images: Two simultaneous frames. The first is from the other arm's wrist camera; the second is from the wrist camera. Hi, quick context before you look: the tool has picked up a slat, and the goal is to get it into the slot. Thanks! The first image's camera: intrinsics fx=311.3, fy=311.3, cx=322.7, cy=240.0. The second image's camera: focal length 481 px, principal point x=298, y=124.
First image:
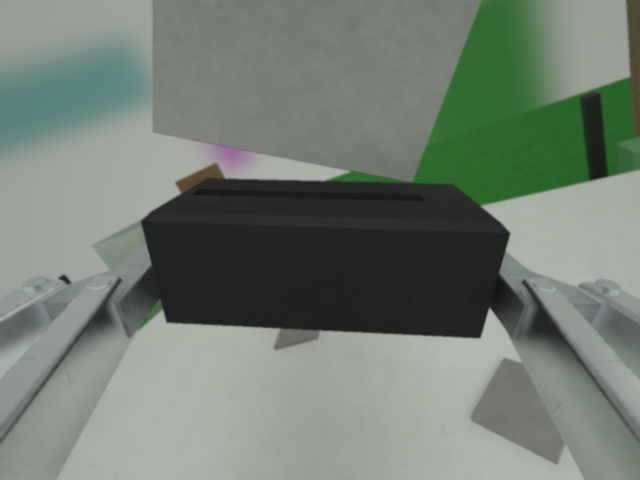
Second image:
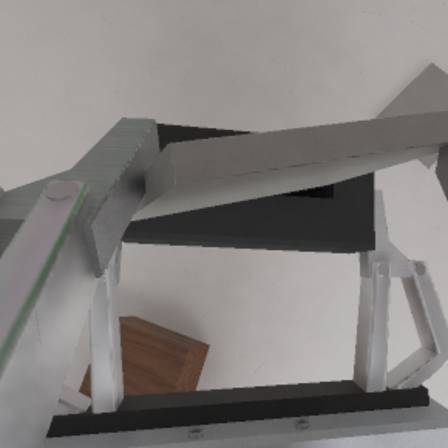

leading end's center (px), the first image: x=296, y=157
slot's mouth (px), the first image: x=306, y=194
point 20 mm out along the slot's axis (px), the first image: x=306, y=125
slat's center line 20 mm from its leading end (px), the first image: x=312, y=77
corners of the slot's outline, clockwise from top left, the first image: x=190, y=194, x=200, y=188, x=420, y=194, x=425, y=201
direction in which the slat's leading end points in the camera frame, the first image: [-0.24, 0.87, 0.44]
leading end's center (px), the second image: x=233, y=192
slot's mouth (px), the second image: x=238, y=183
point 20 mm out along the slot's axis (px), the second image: x=243, y=171
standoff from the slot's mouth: 12.0 mm
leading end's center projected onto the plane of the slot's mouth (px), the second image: x=231, y=197
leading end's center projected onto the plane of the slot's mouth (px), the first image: x=297, y=199

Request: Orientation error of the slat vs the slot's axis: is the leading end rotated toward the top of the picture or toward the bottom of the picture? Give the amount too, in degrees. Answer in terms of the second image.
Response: 1° up

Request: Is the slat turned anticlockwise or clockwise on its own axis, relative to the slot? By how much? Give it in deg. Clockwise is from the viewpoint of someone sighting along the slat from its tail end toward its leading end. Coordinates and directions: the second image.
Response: 15° anticlockwise

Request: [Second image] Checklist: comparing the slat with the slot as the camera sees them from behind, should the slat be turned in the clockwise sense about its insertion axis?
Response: Yes

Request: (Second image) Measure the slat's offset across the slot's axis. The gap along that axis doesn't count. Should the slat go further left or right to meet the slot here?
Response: right

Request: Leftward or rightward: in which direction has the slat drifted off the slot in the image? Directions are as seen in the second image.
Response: Leftward

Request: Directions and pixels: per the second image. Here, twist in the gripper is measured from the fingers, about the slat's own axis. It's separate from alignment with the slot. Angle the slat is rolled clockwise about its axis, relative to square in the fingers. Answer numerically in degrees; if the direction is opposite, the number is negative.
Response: -15

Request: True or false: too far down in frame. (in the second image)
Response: True

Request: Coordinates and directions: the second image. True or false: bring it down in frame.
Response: False

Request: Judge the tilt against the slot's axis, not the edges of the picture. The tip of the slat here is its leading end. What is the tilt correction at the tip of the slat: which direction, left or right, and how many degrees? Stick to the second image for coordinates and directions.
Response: Right, 13°

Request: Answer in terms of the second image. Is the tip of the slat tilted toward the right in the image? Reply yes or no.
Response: no

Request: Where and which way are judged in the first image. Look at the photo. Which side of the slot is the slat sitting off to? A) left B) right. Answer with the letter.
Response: A

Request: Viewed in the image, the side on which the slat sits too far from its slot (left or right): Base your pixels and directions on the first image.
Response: Left
